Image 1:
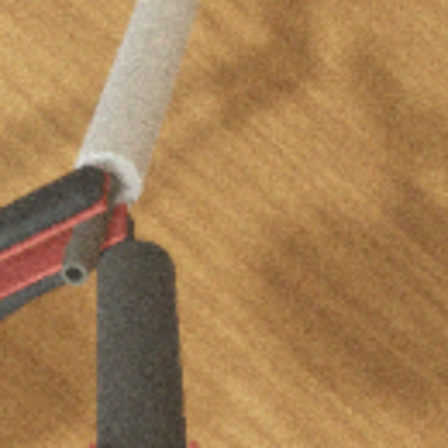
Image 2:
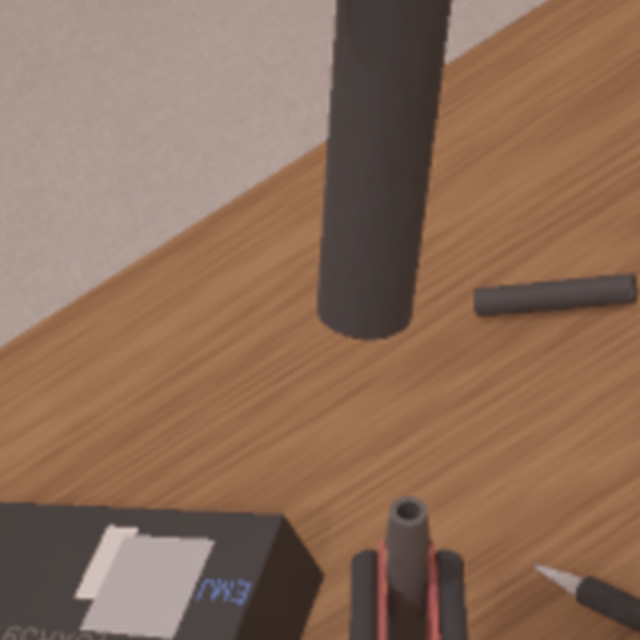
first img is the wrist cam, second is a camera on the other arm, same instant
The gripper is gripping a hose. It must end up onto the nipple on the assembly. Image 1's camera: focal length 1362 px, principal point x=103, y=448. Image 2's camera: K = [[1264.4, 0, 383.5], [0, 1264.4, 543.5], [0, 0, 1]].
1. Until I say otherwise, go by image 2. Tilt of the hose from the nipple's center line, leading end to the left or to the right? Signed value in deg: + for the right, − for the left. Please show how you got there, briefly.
Leading end at x=364, y=314
30 mm back along its center line: x=393, y=13
If it were straight, that would be at x=357, y=40
The difference has a component of 34.9 px to the right
At about 12.04 px/mm, that's 34.9 / 12.04 = 2.9 mm
Its tail end leans asin(2.9 / 30) = 6° that way, so its leading end points to the left
=> -6

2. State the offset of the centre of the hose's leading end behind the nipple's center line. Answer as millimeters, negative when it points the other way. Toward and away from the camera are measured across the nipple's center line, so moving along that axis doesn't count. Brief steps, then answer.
Image 2: leading end at x=364, y=314, nipple at x=408, y=510
Image 1: leading end at x=136, y=270, nipple at x=74, y=274
Let g be the gap along the axis, d the offset away from image 2's camera, and s the offset to the right in image 2
s ≈ -4.4 mm
In image 2 it looks 19.7 mm out along the axis: 0.62 g + 0.78 d + 0.02 s = 19.7
In image 1 it looks -3.0 mm out along the axis: 0.62 g - 0.57 d + 0.53 s = -3.0
Solving: g = 12.9 mm, d = 15.2 mm
=> +15.2

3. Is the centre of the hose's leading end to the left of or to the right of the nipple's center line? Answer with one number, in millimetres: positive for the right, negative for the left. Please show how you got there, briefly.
Leading end at x=364, y=314, nipple at x=408, y=510
Gap along the axis ≈ 12.8 mm
Pushed straight on, it lands at x=366, y=402
Its miss has a component of 41.7 px to the left
Scale that way ≈ 9.51 px/mm
Offset = 41.7 / 9.51 = 4.4 mm
=> -4.4

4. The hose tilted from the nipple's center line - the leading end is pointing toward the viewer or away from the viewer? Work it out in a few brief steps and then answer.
If it were straight, the hose would be seen about 47° from end-on
It's seen about 57° from end-on
Its tail end leans 57 - 47 = 10° away from the viewer, so its leading end points toward the viewer
=> toward
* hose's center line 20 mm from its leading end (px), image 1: x=139, y=375
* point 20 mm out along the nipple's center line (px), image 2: x=410, y=371
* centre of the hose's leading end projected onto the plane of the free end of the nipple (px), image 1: x=153, y=212

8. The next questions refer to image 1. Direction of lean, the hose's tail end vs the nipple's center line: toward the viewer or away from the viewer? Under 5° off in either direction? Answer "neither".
neither

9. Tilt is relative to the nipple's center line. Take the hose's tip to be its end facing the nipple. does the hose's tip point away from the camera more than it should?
yes
